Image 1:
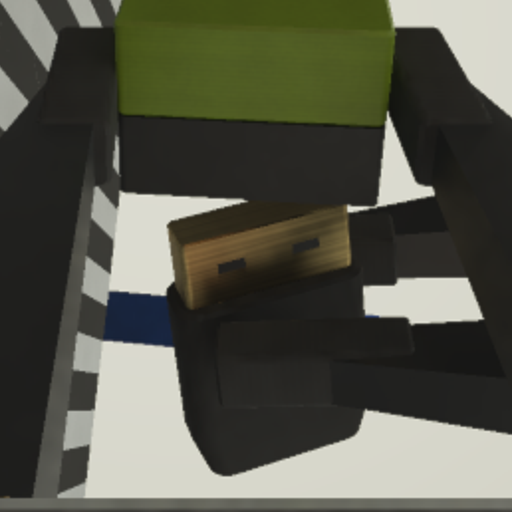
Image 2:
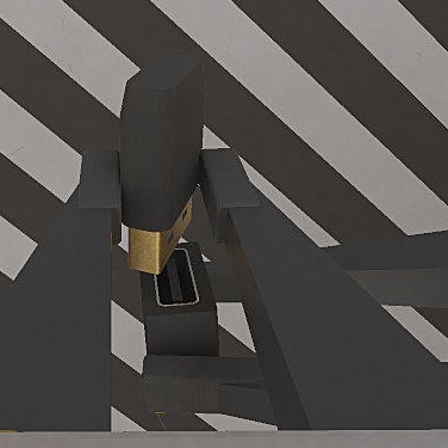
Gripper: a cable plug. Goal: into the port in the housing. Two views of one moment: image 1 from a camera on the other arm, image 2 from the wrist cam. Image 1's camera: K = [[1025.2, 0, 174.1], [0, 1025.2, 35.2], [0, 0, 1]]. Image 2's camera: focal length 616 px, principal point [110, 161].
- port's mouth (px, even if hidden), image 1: [249, 165]
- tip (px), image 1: [256, 211]
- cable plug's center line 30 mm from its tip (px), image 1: [275, 387]
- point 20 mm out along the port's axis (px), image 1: [245, 285]
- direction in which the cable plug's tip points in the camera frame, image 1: [-0.12, -0.93, -0.36]
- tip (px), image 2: [161, 242]
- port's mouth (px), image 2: [173, 274]
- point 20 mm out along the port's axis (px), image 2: [167, 192]
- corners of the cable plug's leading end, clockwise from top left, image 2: [162, 213], [191, 218], [159, 276], [126, 268]
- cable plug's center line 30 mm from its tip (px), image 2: [165, 113]
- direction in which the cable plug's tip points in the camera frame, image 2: [0.01, 0.91, 0.42]
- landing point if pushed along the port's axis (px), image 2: [164, 278]
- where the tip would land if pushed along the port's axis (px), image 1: [258, 157]
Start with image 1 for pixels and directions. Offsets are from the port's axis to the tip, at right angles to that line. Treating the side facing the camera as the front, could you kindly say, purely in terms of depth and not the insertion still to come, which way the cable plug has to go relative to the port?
Toward the front
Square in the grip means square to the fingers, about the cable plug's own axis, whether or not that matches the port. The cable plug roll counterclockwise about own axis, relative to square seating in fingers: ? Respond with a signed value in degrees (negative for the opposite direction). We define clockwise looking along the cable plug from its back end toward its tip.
-22
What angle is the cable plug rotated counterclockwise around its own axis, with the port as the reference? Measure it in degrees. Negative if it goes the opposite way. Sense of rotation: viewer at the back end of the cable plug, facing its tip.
-22
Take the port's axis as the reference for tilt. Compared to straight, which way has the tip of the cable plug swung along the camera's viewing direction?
Away from the camera
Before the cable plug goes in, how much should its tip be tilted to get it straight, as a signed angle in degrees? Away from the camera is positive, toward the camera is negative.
-5°
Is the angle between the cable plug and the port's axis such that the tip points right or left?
left
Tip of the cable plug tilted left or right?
Left
